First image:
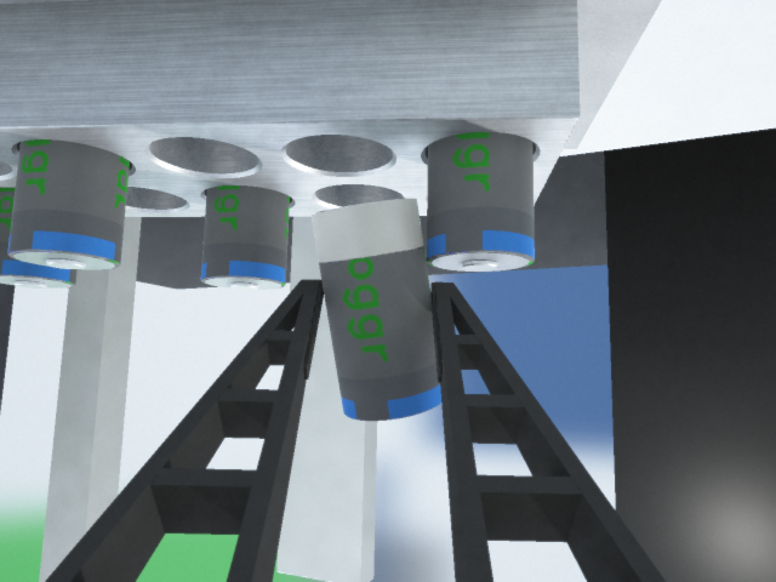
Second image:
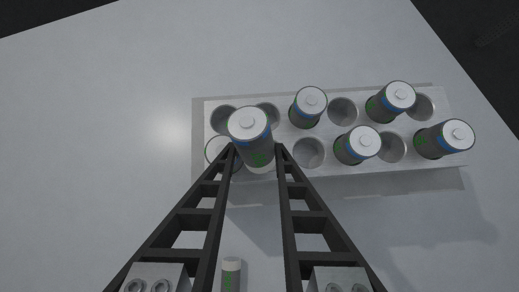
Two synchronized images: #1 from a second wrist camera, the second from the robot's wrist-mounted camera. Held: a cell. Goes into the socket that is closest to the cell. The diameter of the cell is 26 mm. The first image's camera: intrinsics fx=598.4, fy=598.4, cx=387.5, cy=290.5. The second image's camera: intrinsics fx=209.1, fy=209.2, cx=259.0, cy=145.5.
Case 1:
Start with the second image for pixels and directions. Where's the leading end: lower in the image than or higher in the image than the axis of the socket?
lower
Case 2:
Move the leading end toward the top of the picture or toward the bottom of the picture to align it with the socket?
up
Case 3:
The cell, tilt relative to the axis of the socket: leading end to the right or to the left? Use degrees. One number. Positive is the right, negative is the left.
9.7
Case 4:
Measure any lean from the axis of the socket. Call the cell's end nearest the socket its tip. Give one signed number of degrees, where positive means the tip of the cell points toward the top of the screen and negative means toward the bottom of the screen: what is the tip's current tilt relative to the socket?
-14.3
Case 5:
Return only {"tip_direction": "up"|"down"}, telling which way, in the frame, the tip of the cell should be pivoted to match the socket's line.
{"tip_direction": "up"}
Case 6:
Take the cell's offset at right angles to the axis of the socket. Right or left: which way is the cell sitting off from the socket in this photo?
left
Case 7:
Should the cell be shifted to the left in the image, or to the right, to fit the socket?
It should be shifted to the right.
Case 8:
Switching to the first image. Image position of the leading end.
[363, 205]
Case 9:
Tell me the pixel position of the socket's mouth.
[339, 157]
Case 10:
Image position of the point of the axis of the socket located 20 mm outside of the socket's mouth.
[336, 233]
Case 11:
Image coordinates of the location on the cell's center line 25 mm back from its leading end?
[379, 306]
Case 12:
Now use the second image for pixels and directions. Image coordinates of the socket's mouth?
[268, 155]
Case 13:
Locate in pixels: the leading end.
[260, 158]
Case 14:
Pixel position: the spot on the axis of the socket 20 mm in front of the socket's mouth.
[269, 149]
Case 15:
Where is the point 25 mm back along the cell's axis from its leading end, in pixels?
[254, 143]
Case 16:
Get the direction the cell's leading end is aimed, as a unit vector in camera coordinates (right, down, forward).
[0.16, 0.48, 0.86]
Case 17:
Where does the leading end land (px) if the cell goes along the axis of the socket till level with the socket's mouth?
[260, 161]
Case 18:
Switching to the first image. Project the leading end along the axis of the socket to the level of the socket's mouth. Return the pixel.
[365, 149]
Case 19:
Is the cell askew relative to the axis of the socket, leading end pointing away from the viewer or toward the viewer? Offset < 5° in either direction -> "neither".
toward
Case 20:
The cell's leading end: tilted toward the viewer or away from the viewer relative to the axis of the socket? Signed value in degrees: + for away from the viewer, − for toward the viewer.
-13.6
